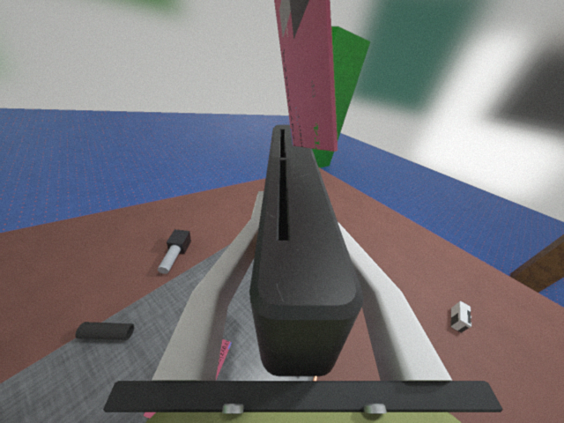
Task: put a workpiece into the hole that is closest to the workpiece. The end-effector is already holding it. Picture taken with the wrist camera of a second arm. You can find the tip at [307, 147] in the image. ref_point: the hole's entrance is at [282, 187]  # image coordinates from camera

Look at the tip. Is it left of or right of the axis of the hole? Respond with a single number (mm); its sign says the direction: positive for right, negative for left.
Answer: 8.5

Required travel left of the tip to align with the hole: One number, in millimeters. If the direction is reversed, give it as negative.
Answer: 8.5

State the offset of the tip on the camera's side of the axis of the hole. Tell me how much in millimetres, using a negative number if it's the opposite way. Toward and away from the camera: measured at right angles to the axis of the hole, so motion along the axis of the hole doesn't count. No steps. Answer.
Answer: -5.8

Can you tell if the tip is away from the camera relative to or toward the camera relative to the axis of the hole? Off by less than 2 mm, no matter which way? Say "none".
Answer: Away

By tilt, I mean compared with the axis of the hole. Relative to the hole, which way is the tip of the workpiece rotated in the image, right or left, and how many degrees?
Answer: Right, 10 degrees

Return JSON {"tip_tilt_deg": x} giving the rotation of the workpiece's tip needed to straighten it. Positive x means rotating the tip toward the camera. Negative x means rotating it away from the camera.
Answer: {"tip_tilt_deg": -15}

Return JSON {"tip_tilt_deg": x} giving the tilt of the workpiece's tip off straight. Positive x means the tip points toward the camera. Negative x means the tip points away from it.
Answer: {"tip_tilt_deg": 15}

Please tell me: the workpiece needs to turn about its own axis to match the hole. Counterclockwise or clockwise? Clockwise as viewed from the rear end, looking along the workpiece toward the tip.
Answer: Clockwise

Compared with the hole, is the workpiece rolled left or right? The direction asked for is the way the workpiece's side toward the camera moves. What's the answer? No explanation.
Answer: Right

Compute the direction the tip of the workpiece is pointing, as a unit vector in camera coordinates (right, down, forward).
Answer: [0.15, 0.92, 0.35]

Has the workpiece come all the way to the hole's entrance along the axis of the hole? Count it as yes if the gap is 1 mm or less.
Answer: No

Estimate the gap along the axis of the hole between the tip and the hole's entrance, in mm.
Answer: 13.7 mm

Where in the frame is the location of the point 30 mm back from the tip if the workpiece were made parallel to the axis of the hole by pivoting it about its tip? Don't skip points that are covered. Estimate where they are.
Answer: [315, 38]

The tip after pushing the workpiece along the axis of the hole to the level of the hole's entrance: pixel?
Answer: [304, 181]
